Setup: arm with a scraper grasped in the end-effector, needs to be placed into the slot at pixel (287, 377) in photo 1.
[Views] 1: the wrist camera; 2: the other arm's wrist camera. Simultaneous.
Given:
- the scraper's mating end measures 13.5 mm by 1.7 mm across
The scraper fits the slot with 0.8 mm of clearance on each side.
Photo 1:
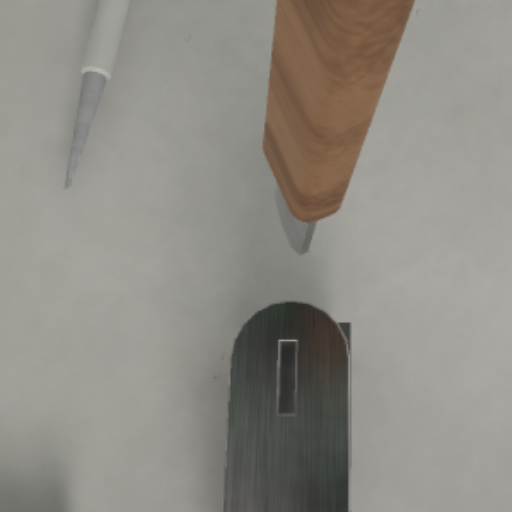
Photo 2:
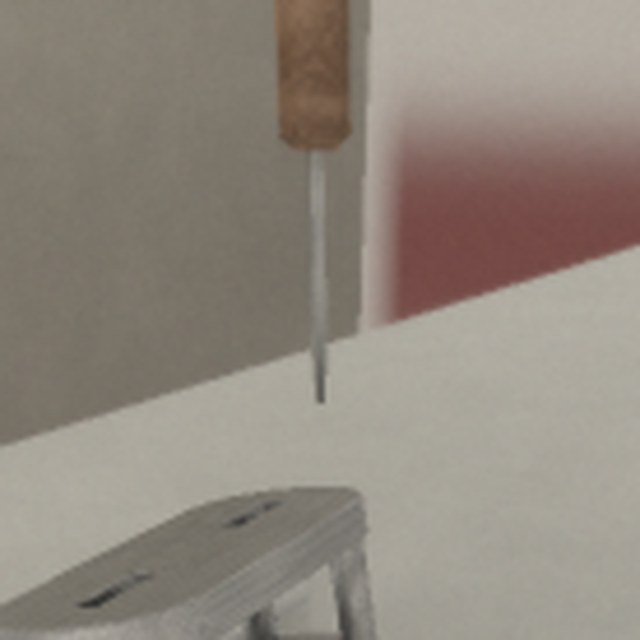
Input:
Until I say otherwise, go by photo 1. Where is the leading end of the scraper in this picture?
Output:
[288, 236]
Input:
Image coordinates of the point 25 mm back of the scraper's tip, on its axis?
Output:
[297, 196]
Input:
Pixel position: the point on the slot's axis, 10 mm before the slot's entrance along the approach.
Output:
[284, 369]
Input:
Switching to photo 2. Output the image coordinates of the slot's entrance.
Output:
[252, 512]
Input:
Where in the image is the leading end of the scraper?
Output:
[319, 401]
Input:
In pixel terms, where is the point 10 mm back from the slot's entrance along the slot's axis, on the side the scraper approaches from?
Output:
[240, 438]
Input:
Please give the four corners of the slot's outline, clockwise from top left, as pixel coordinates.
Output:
[216, 526], [262, 501], [285, 499], [240, 524]
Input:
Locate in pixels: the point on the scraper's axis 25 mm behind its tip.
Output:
[315, 228]
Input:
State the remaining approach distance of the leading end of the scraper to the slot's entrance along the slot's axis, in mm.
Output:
10.4 mm
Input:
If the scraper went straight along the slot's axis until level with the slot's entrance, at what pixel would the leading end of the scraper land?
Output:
[329, 470]
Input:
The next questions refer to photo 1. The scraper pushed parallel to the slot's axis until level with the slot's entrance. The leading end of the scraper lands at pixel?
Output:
[291, 249]
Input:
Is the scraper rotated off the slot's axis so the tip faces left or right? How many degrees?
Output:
7 degrees left
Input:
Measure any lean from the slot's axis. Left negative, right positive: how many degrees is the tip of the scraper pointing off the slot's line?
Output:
-7°
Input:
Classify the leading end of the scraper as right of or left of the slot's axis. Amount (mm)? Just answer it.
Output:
0.2 mm right
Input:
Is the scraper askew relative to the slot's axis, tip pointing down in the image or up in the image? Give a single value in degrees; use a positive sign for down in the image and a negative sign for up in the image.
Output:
0
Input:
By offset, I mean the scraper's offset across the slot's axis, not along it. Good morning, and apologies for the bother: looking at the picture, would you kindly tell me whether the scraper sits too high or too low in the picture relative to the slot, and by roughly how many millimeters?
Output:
Too high, by 28.2 mm
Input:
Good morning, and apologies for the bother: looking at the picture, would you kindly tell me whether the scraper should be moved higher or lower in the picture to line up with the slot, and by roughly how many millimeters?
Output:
Lower, by 28.2 mm
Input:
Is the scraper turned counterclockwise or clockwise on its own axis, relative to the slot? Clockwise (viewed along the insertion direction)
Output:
counterclockwise
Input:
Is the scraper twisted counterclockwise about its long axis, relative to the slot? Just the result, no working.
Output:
yes
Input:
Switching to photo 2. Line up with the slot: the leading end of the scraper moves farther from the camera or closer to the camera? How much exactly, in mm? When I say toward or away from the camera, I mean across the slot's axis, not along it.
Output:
25.7 mm closer
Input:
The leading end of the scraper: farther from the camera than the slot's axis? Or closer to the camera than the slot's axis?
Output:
farther
